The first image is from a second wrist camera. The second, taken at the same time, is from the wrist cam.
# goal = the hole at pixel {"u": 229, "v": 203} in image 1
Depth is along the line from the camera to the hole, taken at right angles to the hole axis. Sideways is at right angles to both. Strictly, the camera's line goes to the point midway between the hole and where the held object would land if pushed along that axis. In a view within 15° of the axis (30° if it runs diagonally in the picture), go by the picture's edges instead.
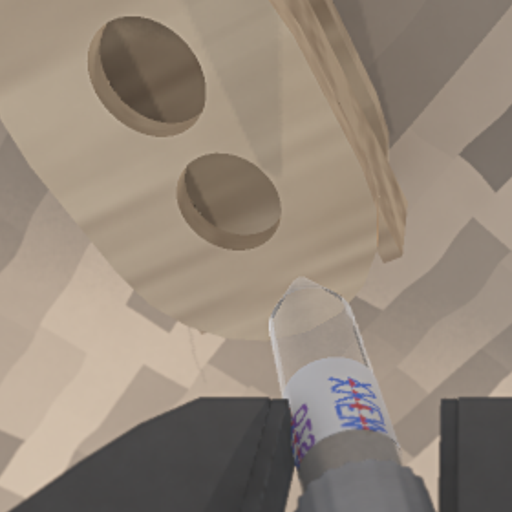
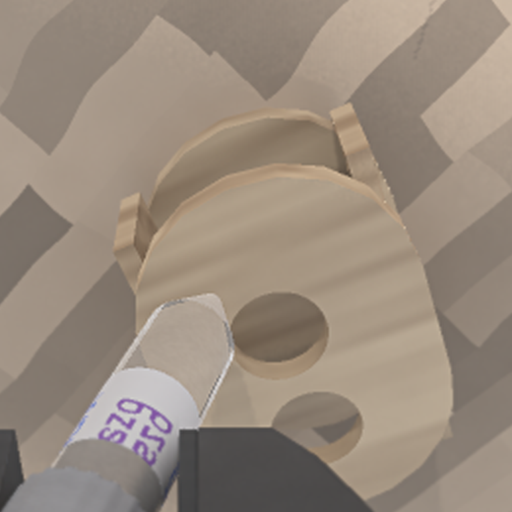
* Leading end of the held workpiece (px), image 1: [301, 285]
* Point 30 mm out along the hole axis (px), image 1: [169, 335]
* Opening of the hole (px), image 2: [278, 337]
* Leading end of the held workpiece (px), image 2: [211, 303]
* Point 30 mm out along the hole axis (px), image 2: [298, 480]
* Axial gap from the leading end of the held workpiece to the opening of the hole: 6.2 mm
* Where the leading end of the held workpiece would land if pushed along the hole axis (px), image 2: [210, 279]
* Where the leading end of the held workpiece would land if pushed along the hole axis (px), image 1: [308, 261]
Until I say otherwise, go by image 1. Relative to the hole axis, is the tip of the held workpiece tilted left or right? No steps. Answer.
Left
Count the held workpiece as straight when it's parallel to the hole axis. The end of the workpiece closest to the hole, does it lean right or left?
It leans left.
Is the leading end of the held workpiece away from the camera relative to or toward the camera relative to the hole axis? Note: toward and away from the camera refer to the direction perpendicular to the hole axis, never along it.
Away
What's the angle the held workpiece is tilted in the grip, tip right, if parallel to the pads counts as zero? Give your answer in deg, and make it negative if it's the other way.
-16
